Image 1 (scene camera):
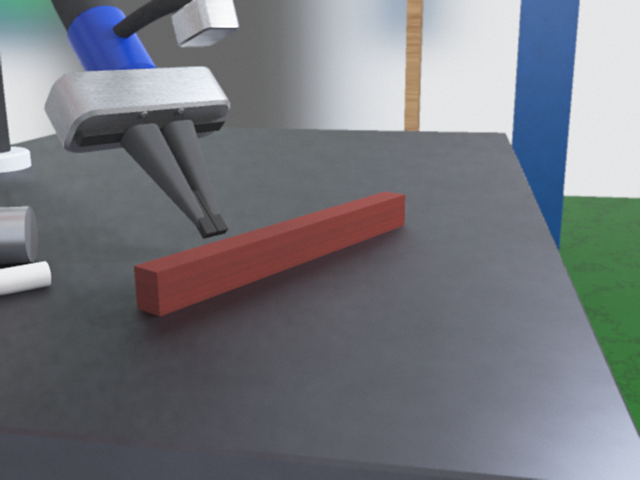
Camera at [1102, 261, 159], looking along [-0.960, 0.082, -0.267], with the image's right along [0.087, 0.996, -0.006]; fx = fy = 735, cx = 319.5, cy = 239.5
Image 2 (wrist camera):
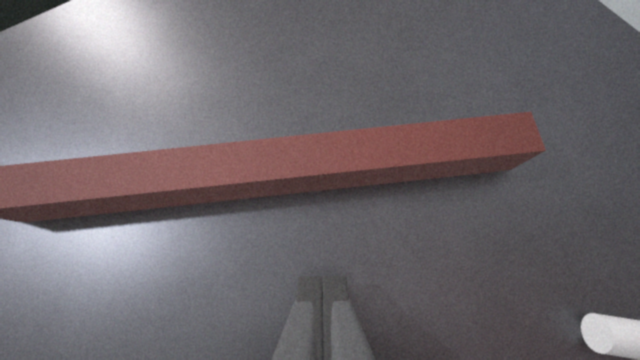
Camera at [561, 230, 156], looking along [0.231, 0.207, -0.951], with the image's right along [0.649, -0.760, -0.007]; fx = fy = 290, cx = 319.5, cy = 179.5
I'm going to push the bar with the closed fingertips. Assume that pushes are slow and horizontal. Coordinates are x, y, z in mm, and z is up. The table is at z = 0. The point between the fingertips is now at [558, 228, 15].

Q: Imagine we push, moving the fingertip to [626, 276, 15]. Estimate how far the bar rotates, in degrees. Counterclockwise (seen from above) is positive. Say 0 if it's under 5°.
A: 15
